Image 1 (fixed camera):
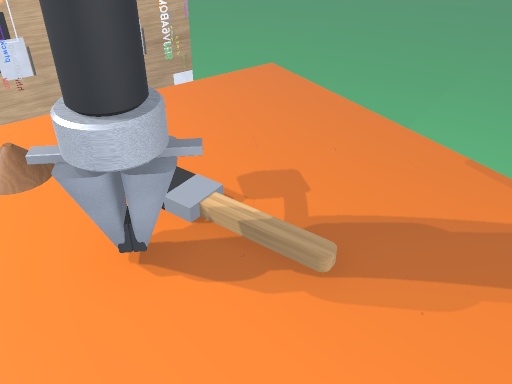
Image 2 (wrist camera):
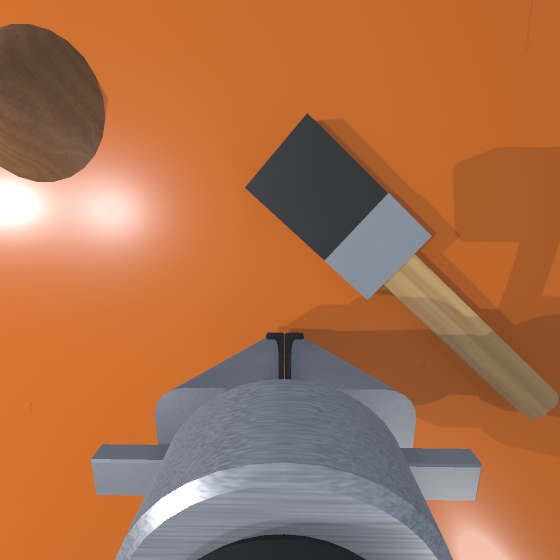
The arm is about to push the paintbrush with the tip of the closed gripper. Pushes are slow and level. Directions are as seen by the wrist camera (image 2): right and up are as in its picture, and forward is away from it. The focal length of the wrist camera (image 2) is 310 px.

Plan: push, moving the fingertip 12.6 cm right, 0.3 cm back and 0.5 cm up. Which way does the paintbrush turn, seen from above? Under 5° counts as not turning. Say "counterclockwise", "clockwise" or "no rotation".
counterclockwise

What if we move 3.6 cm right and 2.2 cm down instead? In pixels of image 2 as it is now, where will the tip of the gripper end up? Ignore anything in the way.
(360, 399)

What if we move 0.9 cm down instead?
(284, 371)

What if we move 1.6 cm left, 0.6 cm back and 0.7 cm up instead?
(250, 338)

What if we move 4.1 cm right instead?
(370, 352)

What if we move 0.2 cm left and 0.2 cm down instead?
(280, 355)
